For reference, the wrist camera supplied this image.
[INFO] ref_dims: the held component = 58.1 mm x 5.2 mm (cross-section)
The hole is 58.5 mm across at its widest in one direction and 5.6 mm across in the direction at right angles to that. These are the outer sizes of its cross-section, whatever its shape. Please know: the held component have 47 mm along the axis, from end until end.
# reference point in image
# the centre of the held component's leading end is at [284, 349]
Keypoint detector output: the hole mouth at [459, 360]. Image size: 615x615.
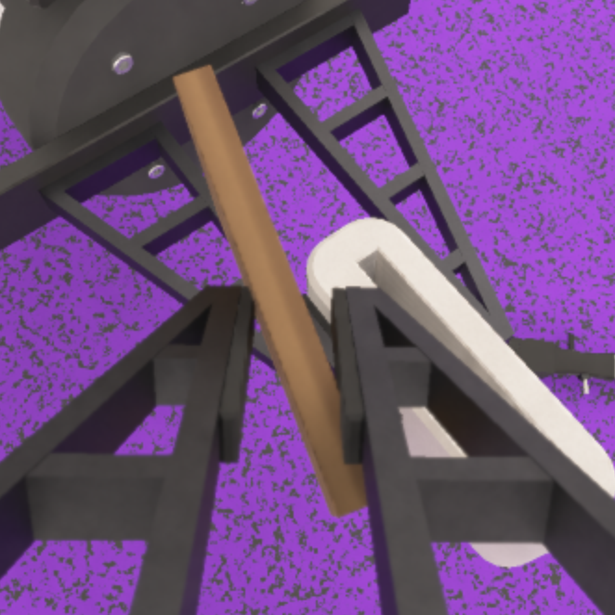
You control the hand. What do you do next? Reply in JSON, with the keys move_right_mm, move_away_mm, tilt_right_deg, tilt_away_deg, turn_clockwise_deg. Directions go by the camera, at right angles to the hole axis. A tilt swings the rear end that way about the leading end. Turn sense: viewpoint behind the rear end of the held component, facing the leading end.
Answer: {"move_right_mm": 32.5, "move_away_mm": 9.8, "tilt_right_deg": -2, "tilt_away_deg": 9, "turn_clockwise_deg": -16}
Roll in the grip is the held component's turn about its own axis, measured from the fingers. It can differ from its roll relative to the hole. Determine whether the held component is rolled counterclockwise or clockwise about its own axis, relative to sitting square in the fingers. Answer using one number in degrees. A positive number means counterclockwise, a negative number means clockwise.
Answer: 21
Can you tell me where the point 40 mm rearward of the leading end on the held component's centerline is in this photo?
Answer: [271, 286]
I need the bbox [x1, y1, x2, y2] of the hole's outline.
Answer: [356, 248, 578, 491]
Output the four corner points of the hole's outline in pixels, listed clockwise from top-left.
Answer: [356, 262], [377, 248], [578, 472], [556, 491]
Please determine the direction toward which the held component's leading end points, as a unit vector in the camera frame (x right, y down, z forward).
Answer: [0.01, 0.30, 0.95]
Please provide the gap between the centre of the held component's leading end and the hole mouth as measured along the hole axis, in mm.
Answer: 14.7 mm
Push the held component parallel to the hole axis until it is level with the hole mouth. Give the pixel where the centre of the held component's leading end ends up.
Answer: [287, 376]
